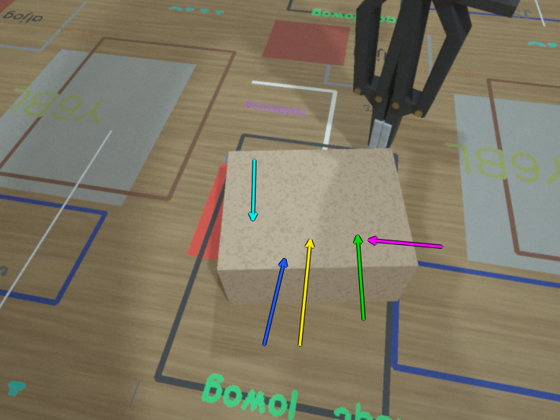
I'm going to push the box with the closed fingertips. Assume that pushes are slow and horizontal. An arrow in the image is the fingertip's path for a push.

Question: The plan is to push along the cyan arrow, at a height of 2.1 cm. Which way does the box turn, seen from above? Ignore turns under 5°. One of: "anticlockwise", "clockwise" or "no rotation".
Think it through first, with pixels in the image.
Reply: The push goes from [254, 160] to [252, 219].
In the image, it goes mostly down.
The center of mass is at [312, 225].
The push's line passes left of the center of mass.
Pushing down, left of the center of mass, turns it counterclockwise.
Answer: anticlockwise
